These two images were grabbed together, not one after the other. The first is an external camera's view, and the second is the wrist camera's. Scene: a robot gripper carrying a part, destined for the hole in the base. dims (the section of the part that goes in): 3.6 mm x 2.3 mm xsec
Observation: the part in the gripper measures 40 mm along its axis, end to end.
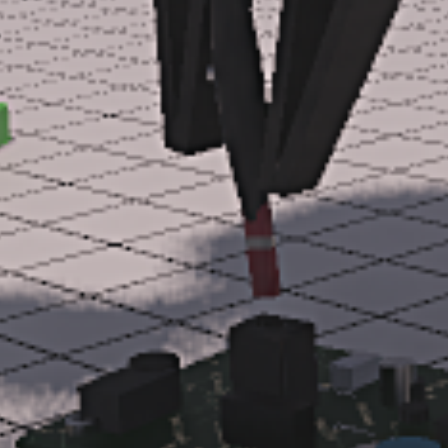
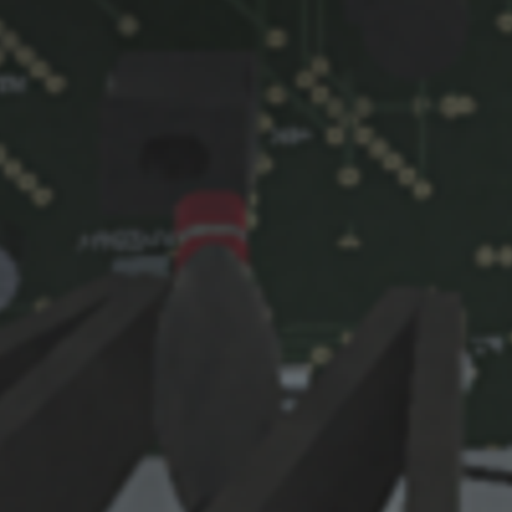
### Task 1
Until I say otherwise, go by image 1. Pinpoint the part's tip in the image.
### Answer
(267, 295)
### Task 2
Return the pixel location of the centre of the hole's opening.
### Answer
(270, 324)
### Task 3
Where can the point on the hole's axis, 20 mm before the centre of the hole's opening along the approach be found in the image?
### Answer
(260, 153)
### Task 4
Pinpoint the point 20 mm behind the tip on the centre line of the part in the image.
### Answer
(245, 125)
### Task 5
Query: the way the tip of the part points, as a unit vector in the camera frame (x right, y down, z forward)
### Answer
[0.13, 0.98, 0.12]
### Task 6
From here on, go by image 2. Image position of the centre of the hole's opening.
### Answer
(173, 158)
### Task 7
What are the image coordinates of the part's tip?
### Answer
(210, 211)
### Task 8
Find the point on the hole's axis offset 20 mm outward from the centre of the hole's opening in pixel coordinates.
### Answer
(138, 283)
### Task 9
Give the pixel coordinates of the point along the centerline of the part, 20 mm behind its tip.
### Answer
(216, 344)
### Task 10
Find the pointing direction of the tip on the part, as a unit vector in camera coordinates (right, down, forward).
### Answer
[-0.20, -0.16, 0.97]
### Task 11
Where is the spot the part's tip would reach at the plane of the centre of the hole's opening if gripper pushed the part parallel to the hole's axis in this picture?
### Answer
(213, 197)
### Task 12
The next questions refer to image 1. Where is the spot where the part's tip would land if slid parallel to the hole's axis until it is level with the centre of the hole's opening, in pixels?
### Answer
(268, 316)
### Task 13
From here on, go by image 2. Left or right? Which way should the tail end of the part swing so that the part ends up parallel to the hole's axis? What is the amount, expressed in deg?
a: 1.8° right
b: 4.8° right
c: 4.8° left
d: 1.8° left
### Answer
c
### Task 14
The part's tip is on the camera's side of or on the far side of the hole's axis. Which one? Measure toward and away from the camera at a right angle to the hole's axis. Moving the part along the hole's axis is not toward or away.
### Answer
far side
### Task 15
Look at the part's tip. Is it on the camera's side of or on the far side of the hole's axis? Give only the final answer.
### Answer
far side
